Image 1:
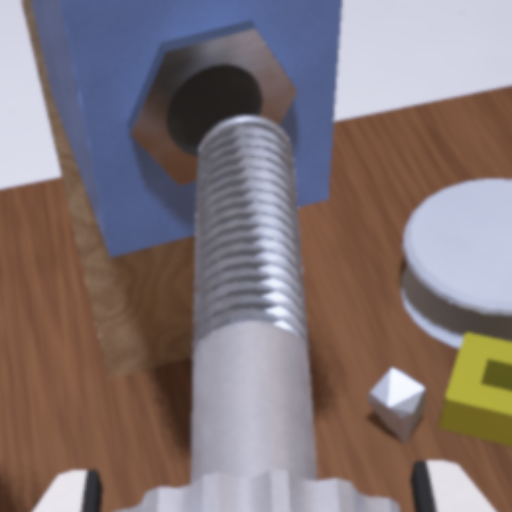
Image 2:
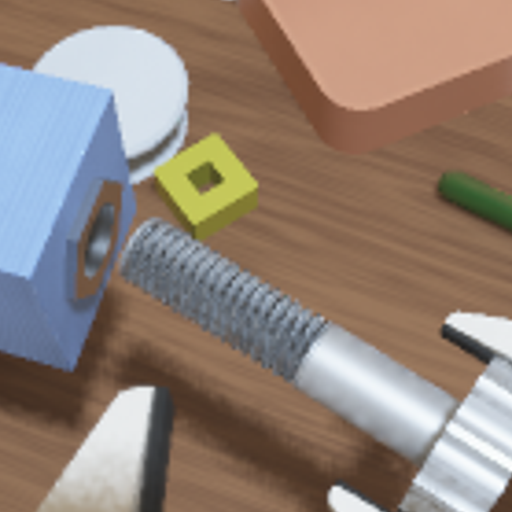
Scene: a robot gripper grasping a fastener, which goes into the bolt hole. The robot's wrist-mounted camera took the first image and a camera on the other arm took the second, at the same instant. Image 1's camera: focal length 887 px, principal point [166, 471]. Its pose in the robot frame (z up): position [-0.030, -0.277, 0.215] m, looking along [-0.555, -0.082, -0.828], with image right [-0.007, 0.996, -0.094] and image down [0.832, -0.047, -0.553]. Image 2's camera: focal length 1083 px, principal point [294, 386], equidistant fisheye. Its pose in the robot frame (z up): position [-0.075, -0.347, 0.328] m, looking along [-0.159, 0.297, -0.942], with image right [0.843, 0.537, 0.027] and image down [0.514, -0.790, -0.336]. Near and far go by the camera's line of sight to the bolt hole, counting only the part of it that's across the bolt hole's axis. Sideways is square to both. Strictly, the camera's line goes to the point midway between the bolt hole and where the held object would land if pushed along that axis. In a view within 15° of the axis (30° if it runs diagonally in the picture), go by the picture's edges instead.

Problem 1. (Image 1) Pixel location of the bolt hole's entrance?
[214, 112]
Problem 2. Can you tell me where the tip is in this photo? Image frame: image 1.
[245, 156]
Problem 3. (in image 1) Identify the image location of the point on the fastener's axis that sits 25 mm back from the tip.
[247, 260]
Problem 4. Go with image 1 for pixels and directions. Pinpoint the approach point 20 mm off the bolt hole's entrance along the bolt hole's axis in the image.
[254, 186]
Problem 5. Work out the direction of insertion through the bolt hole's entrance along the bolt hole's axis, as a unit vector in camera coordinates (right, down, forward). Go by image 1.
[-0.27, -0.79, 0.56]
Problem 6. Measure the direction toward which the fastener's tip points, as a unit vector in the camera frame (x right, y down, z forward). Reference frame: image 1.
[0.03, -0.82, 0.57]
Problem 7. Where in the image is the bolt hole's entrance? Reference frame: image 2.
[99, 239]
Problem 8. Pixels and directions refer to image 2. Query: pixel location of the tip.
[139, 246]
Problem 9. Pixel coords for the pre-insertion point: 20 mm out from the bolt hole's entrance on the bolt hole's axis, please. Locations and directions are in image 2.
[188, 264]
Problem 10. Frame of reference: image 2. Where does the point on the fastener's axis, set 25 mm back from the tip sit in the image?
[235, 306]
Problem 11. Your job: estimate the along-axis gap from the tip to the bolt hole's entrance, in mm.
7.8
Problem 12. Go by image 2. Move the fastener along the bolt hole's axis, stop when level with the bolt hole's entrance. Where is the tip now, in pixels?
[106, 237]
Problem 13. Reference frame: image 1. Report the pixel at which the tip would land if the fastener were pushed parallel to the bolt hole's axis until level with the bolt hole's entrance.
[230, 128]
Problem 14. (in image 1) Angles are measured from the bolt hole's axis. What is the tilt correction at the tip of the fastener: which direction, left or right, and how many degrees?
Left, 16°
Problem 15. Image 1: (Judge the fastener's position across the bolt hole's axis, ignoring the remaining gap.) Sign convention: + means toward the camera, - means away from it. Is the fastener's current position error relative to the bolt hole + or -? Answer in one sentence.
The error is -.
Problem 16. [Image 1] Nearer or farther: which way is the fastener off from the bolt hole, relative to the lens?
Farther
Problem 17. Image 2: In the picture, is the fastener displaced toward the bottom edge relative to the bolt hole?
No
